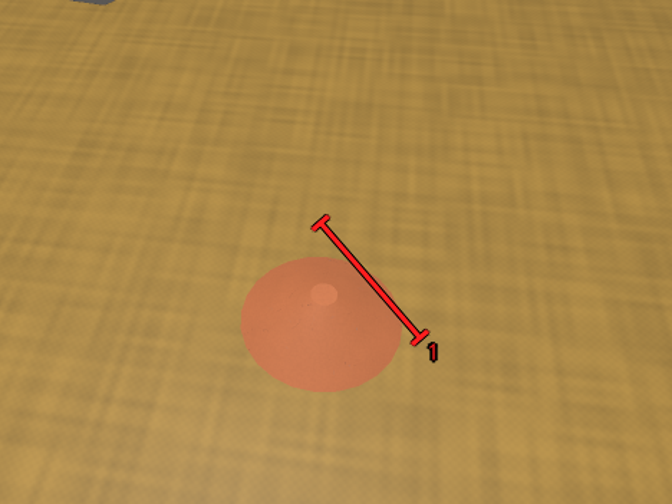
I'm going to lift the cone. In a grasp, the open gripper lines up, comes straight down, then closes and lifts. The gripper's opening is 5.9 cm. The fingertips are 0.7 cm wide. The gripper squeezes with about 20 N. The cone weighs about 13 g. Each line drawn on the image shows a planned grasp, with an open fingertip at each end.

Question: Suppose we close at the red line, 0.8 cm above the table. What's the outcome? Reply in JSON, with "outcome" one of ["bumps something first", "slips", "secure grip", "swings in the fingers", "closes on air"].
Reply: {"outcome": "closes on air"}
